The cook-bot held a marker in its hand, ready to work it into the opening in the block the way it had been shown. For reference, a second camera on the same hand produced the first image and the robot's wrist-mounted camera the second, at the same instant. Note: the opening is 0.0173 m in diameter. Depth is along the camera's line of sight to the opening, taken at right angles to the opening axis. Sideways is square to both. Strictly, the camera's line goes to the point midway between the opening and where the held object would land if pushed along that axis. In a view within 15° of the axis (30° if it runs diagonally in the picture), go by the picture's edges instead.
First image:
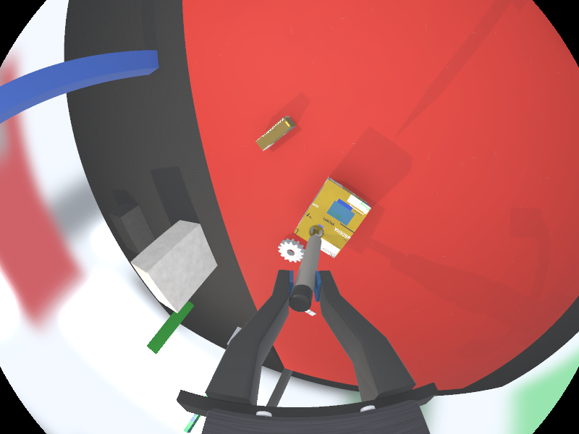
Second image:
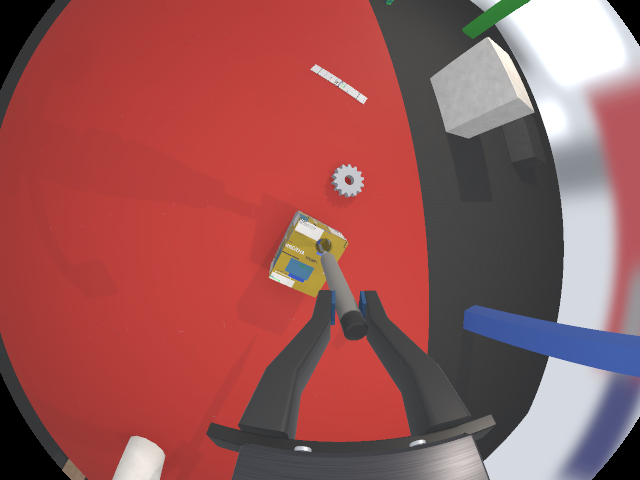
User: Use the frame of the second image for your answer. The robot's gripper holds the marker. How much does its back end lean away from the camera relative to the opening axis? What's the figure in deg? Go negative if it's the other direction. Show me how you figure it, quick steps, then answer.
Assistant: If it were straight, the marker would be seen about 22° from end-on
It's seen about 23° from end-on
Its back end leans 23 - 22 = 1° away from the camera, so its leading end points toward the camera
Final answer: 1

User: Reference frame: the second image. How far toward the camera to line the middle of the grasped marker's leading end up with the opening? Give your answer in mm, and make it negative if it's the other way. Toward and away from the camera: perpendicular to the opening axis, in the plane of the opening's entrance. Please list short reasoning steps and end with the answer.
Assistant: The second image: leading end at (324, 250), opening at (323, 246)
The first image: leading end at (316, 233), opening at (316, 232)
Let g be the gap along the axis, d the offset away from the second image's camera, and s the offset to the right in the second image
s ≈ -1.0 mm
In the second image it looks 4.1 mm out along the axis: 0.37 g + 0.93 d + 0.01 s = 4.1
In the first image it looks 1.3 mm out along the axis: 0.34 g - 0.81 d + 0.47 s = 1.3
Solving: g = 8.1 mm, d = 1.2 mm
Final answer: 1.2

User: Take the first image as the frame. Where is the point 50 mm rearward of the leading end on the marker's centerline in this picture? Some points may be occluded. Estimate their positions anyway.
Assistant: (312, 252)

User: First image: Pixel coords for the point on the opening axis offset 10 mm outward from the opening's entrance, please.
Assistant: (316, 235)

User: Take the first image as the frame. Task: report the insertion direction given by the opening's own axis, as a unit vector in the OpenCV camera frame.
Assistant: [0.20, -0.26, 0.94]

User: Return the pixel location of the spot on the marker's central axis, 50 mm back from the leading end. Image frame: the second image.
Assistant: (332, 272)

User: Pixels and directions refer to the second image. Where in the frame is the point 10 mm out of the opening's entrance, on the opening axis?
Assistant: (324, 249)

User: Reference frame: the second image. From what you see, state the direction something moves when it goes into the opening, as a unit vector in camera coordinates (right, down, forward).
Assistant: [-0.17, -0.27, 0.95]

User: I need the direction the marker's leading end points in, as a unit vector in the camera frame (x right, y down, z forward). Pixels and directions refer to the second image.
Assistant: [-0.17, -0.28, 0.94]

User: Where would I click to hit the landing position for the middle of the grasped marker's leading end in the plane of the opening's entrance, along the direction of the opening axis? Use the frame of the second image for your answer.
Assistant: (323, 247)

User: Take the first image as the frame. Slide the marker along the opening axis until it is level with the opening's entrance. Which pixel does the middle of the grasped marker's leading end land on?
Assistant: (317, 231)
